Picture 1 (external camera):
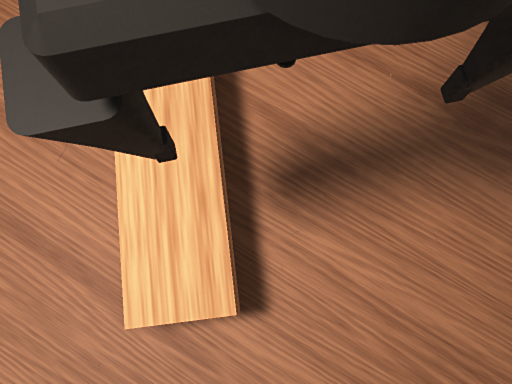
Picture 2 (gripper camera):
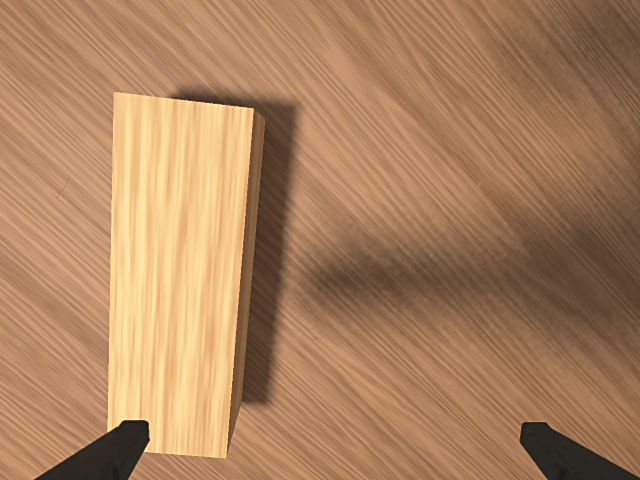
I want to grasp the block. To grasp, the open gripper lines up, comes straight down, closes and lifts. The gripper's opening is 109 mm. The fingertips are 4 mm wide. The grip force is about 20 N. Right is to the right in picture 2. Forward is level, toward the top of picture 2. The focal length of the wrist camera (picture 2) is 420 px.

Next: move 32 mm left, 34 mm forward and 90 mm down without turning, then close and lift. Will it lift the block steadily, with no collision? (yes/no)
no
